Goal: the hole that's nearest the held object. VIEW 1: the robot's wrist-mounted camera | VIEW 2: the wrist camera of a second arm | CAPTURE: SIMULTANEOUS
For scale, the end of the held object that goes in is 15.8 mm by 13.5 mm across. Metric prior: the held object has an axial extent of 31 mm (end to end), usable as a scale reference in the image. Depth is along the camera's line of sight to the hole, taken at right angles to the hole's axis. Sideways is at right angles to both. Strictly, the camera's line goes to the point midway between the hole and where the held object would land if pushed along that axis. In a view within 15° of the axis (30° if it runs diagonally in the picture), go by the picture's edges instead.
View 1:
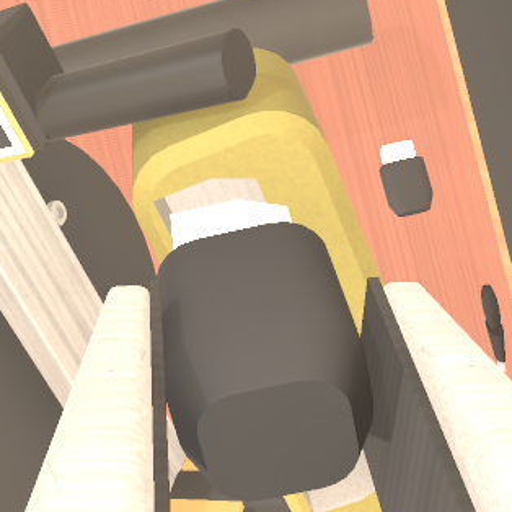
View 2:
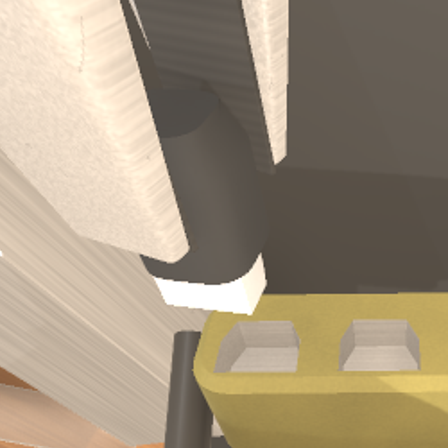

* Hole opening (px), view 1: (223, 229)
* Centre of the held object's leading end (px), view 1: (239, 256)
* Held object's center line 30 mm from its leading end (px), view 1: (277, 436)
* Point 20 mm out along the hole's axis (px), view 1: (238, 319)
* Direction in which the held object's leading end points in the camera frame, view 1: [-0.02, -0.45, 0.90]
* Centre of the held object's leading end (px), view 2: (223, 285)
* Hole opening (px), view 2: (259, 345)
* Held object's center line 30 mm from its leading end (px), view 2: (165, 117)
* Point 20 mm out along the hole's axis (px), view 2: (235, 267)
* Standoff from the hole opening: 13.9 mm
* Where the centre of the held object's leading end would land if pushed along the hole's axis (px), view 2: (241, 336)
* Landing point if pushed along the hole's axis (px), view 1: (228, 199)

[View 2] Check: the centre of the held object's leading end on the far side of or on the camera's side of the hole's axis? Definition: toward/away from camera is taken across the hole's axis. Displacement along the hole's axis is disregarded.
Far side

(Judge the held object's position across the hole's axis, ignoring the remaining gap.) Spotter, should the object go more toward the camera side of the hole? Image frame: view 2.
Yes

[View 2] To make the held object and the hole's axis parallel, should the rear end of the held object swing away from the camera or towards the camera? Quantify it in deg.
0°

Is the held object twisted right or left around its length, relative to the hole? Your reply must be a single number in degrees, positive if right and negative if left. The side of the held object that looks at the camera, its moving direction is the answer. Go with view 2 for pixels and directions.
-10

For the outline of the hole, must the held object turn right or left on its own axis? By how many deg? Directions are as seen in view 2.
Right, 10°

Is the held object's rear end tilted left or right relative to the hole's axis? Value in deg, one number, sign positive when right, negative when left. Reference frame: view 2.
0
